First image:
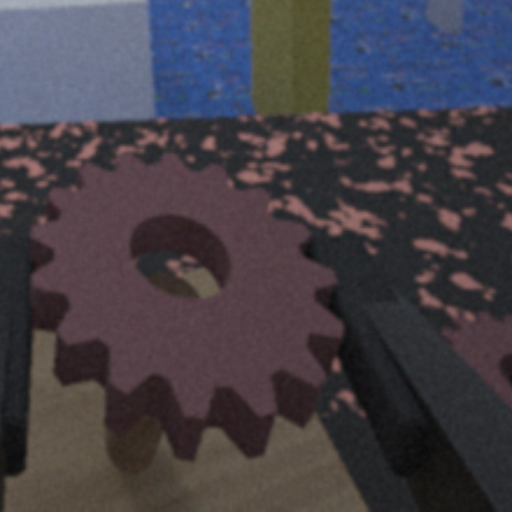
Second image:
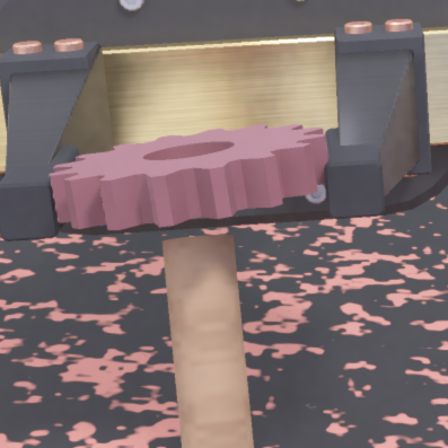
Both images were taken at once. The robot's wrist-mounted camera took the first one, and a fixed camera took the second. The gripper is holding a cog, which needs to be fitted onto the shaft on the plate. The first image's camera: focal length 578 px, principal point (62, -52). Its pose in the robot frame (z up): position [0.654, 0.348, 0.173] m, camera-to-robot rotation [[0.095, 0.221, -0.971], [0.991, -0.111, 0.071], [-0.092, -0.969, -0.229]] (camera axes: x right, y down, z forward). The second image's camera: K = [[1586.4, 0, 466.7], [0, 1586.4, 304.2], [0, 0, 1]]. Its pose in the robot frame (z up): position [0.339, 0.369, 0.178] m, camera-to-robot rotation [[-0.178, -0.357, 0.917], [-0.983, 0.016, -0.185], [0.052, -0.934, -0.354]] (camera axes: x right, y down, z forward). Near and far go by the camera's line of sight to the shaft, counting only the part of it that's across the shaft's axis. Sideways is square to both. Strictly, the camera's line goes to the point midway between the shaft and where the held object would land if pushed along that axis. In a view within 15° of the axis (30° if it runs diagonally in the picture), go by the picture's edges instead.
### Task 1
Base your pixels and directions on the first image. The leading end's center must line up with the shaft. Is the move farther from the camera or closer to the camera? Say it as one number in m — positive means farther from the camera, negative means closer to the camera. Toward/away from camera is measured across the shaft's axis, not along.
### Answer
0.000
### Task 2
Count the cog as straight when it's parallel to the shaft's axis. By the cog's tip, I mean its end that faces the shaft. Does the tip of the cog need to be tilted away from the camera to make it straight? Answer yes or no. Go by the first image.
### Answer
yes
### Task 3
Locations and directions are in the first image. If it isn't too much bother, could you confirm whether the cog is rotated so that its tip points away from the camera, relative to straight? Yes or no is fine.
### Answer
No
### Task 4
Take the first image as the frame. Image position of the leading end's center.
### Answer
(172, 291)
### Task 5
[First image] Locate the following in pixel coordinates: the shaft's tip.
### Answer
(169, 310)
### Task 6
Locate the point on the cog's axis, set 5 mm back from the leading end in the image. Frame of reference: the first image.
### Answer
(177, 266)
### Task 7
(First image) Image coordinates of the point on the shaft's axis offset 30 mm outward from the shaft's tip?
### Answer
(202, 201)
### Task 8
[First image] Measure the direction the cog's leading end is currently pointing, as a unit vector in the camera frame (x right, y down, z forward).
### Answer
[-0.07, 0.94, 0.34]
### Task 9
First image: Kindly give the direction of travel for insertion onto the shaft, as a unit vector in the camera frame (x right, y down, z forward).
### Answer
[-0.03, 0.82, 0.58]
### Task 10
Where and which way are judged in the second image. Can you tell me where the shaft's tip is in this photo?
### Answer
(197, 238)
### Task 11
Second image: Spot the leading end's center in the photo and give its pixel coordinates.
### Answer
(196, 196)
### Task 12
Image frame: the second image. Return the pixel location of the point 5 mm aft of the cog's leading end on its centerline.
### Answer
(191, 165)
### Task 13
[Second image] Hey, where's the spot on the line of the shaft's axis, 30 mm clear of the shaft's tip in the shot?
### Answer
(179, 50)
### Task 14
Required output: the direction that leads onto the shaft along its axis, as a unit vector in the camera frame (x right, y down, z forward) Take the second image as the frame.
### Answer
[0.10, 1.00, -0.01]
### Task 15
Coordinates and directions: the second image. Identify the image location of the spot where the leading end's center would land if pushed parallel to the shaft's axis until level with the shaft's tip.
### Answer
(200, 238)
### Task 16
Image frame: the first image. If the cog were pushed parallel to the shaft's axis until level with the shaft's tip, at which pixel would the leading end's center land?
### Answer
(166, 311)
